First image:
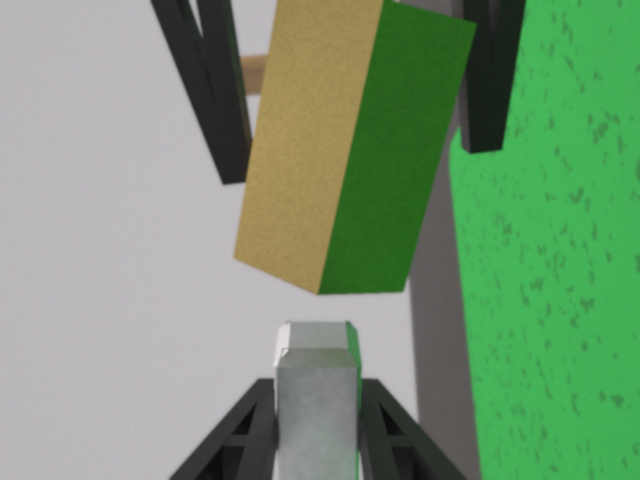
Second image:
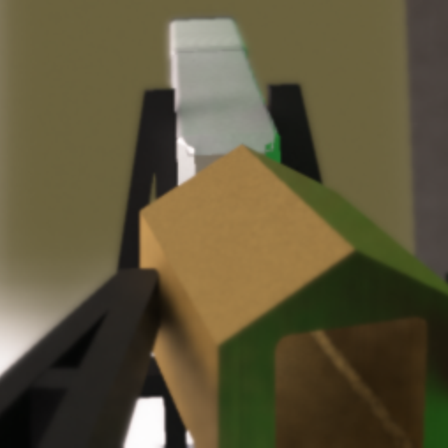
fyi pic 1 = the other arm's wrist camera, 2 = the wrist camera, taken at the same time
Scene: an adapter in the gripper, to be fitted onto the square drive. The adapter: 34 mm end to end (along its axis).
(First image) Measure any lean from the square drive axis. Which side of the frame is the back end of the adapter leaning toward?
Right

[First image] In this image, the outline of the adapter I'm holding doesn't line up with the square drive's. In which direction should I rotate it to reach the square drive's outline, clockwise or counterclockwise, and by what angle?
Counterclockwise, 2°.

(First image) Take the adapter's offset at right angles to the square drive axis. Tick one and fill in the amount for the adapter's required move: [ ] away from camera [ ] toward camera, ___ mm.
Away from camera, 3.6 mm

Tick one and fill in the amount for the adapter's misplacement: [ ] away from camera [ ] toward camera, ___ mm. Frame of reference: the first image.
Toward camera, 3.6 mm

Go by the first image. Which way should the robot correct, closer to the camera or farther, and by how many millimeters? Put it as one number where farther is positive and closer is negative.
+3.6 mm
